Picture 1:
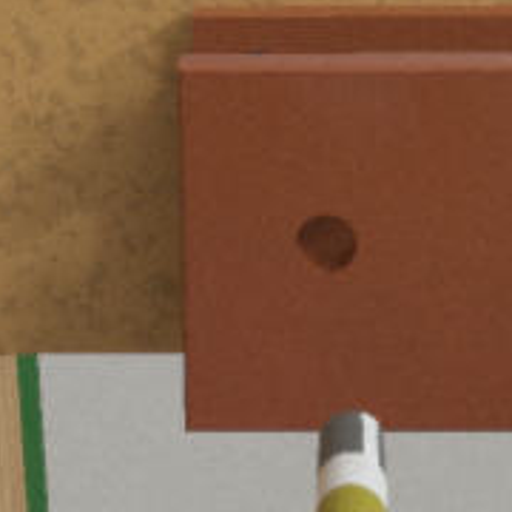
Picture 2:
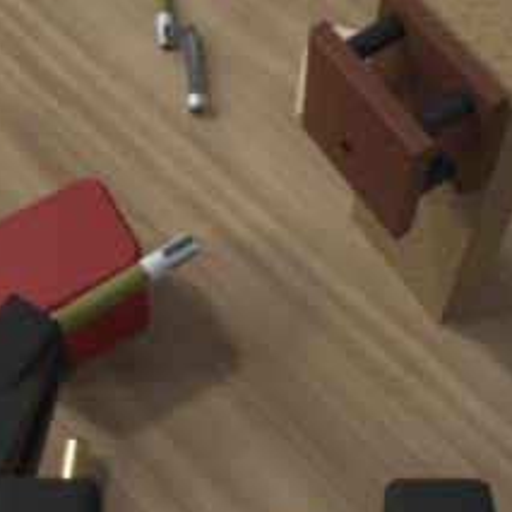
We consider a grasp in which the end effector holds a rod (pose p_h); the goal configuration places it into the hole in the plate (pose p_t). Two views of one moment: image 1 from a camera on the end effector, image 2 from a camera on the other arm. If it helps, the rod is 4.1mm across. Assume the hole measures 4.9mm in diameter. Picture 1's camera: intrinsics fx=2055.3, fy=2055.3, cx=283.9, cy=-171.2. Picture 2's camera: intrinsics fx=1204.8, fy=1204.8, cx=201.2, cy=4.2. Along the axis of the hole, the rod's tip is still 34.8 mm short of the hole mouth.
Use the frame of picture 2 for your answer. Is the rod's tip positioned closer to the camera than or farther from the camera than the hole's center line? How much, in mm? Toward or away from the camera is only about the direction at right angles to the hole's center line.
1.8 mm closer
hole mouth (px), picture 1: (326, 244)
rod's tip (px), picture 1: (351, 441)
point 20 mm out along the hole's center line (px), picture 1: (324, 342)
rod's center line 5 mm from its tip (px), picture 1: (351, 478)
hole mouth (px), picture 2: (348, 150)
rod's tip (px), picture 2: (192, 243)
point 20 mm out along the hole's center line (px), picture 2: (260, 203)
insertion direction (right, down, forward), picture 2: [0.84, -0.45, 0.31]
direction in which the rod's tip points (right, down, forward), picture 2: [0.84, -0.45, 0.31]
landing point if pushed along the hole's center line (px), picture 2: (350, 147)
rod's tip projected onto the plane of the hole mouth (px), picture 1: (349, 249)
